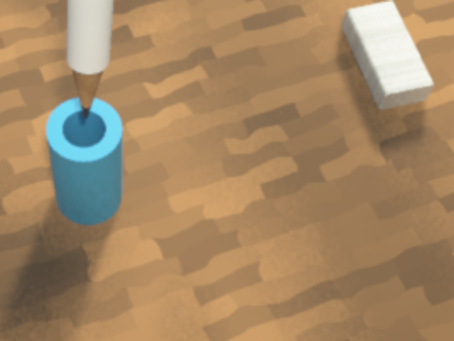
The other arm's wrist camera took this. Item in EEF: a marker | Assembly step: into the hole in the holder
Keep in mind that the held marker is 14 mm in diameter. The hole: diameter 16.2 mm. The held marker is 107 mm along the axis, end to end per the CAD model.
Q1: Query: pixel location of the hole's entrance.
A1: (84, 128)
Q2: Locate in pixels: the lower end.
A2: (85, 117)
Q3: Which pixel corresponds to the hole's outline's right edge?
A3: (106, 127)
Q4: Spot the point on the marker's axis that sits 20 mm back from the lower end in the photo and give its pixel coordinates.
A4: (87, 75)
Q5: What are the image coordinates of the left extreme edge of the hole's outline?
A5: (62, 130)
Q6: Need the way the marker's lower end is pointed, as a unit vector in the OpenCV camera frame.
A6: [-0.06, 0.59, 0.81]
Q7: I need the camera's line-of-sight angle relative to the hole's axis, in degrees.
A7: 32.7
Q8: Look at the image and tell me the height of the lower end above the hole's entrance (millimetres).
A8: 11
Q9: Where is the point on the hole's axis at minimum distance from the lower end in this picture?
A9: (83, 112)
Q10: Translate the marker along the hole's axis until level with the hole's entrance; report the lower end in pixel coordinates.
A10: (86, 133)
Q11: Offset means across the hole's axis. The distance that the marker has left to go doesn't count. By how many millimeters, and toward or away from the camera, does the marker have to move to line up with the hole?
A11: 2 mm away from the camera.
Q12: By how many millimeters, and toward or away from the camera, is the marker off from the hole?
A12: 2 mm toward the camera.
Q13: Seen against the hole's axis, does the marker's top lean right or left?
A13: right
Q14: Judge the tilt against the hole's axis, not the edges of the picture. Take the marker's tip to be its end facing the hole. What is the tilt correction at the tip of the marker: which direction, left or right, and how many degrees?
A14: Right, 4.2°
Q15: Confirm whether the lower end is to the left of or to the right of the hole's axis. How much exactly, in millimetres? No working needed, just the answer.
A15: 1 mm right
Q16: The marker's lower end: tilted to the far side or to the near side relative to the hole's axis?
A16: near side
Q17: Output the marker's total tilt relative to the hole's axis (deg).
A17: 10.8
